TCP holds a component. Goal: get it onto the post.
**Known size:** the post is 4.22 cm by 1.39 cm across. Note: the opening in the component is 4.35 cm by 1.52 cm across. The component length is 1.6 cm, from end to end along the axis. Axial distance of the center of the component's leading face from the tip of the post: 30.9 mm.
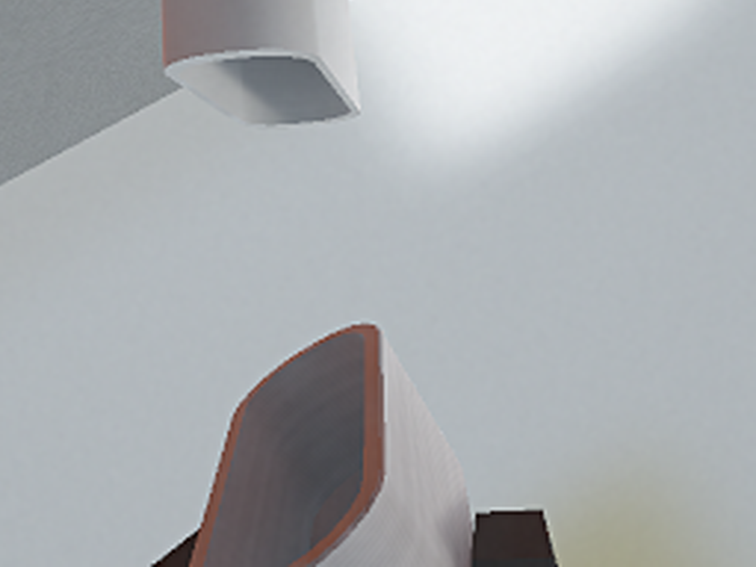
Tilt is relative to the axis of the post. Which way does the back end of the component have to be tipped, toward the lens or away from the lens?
Toward the lens
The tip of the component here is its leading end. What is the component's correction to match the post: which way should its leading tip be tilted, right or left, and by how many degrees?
Right, 27 degrees
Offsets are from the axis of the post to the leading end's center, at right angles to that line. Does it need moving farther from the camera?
No.
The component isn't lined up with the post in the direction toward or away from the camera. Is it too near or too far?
Too far
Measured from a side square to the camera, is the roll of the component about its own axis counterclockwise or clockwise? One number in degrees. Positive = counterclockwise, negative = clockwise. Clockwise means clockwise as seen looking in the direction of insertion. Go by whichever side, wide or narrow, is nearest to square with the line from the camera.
16
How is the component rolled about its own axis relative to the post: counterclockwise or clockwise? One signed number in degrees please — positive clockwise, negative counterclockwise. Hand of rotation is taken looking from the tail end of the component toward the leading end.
0
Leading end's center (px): (295, 438)
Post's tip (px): (274, 95)
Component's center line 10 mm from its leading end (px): (351, 537)
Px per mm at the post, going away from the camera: 1.9
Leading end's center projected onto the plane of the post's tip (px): (270, 105)
